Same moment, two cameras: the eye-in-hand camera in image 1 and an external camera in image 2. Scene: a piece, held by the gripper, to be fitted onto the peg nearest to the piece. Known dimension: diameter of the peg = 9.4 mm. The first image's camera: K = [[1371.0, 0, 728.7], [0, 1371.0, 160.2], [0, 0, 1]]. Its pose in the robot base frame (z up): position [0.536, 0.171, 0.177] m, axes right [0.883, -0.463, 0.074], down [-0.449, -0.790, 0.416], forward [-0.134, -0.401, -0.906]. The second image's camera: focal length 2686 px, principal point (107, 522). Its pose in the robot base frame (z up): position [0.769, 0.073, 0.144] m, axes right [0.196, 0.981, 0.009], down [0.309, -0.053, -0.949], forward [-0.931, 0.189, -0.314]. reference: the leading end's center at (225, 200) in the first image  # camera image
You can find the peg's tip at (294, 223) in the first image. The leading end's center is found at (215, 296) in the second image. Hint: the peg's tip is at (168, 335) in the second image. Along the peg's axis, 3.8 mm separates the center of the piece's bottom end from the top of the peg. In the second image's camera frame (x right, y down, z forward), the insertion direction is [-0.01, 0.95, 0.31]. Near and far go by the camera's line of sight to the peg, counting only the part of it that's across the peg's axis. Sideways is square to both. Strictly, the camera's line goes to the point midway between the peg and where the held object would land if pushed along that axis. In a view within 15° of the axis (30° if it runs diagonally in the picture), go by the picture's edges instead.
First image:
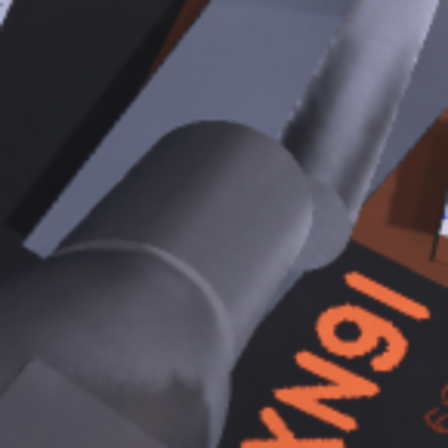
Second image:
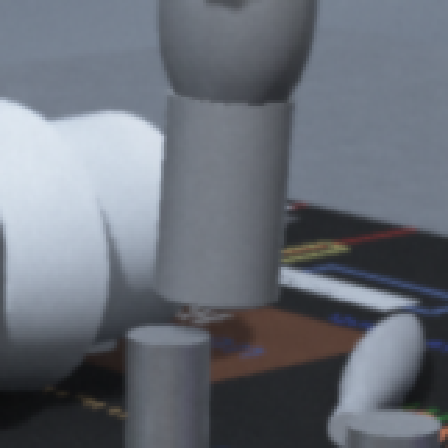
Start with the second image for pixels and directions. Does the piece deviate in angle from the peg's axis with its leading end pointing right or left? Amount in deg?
Left, 3°
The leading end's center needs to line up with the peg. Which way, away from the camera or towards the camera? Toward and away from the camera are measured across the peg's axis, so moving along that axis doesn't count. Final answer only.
Towards
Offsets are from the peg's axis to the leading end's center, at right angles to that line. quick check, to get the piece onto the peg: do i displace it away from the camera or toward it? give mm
toward the camera, 3.0 mm
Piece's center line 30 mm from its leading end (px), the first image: (80, 396)
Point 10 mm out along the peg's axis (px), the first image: (267, 281)
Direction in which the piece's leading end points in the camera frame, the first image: [-0.04, -0.37, 0.93]
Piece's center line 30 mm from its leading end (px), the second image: (236, 25)
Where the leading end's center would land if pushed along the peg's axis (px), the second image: (214, 329)
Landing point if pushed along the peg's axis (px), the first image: (237, 179)
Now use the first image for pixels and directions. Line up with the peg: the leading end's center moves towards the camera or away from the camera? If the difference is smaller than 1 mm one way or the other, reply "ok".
Away
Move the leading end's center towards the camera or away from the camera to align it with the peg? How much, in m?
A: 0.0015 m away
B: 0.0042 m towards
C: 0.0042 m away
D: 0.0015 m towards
A
